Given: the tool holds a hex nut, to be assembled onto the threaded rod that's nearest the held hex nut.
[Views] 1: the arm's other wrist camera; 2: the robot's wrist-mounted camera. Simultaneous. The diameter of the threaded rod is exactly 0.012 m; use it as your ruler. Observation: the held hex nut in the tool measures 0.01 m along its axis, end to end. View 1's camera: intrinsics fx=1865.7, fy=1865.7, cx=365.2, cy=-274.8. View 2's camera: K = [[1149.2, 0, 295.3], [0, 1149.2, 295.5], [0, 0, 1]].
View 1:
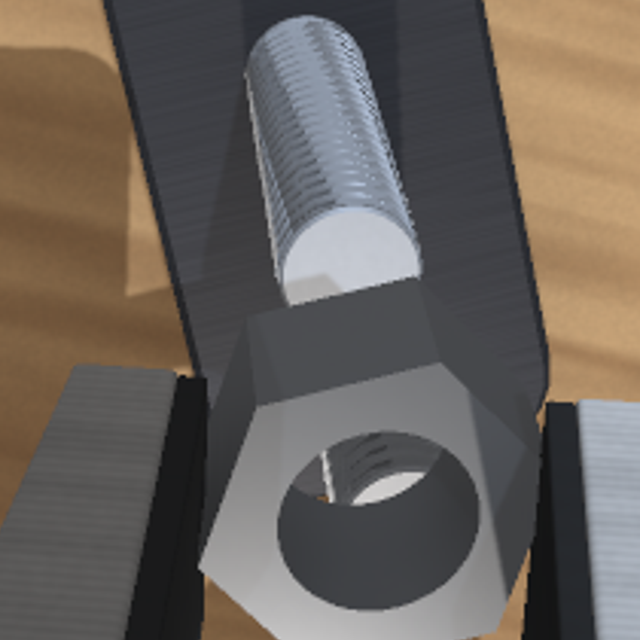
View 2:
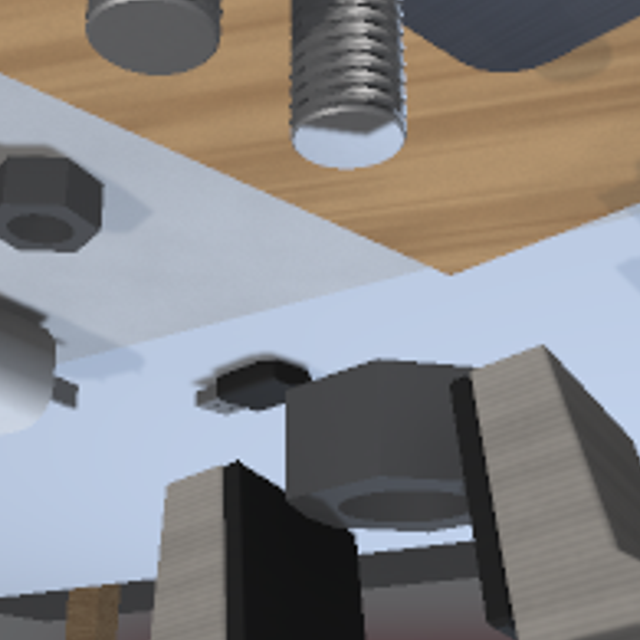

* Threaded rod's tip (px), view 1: (351, 273)
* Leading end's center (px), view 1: (358, 421)
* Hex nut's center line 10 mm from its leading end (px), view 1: (378, 520)
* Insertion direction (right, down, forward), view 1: [-0.13, -0.23, 0.96]
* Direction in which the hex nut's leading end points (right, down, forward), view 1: [-0.13, -0.23, 0.96]
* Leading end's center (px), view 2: (403, 397)
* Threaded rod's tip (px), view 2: (348, 141)
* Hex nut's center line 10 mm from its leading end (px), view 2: (407, 504)
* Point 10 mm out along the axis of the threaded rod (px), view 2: (350, 230)
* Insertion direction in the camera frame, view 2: [0.00, -0.92, 0.40]
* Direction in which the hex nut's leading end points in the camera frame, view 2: [0.00, -0.92, 0.40]
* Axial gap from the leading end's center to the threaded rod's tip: 26.2 mm
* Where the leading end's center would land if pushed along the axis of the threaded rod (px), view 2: (393, 152)
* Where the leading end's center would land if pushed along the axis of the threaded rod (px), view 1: (318, 225)

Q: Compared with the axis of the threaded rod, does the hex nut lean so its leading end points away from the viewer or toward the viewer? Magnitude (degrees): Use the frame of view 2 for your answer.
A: 0°

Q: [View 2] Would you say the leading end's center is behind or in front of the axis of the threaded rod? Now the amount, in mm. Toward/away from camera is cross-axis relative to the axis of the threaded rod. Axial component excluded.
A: Behind, 2.4 mm

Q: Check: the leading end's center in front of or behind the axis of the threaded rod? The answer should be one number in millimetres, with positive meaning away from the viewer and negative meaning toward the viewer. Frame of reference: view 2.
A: 2.4
